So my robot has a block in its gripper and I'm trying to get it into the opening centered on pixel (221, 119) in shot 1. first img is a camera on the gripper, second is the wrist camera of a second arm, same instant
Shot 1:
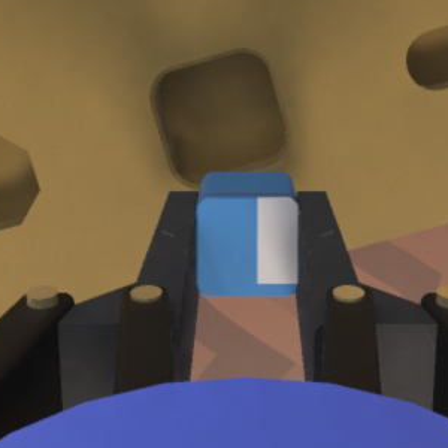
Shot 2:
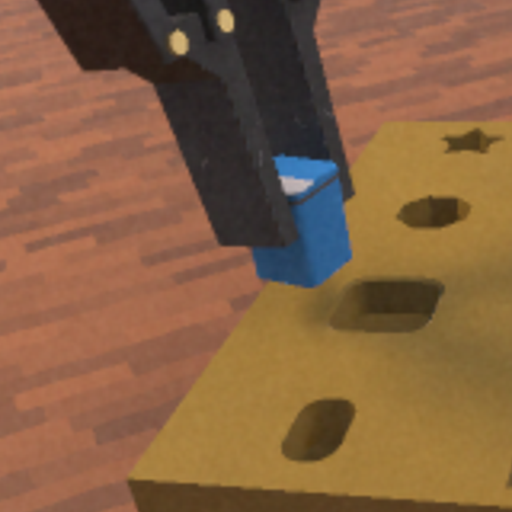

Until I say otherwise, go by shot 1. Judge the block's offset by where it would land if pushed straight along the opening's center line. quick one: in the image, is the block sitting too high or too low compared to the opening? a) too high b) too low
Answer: b
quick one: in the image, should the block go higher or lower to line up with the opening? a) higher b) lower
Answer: a
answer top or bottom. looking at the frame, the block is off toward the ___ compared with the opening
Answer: bottom
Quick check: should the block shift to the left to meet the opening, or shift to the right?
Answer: It should shift to the left.
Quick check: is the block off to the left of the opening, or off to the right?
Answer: It's off to the right.
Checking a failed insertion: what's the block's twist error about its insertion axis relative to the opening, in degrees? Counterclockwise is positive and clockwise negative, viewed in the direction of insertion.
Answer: -16°
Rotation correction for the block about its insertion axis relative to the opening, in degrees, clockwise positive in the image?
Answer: -16
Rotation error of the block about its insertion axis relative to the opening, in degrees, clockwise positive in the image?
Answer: +16
